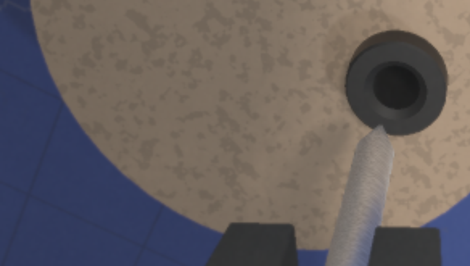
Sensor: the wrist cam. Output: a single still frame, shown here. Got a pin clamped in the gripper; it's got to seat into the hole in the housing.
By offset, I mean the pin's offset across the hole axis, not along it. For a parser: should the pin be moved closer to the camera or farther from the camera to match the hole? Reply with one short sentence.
It should be moved farther from the camera.
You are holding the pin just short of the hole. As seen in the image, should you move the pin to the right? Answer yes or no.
Yes
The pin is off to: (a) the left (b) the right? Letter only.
a
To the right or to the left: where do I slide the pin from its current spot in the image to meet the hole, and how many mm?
To the right, 1.1 mm
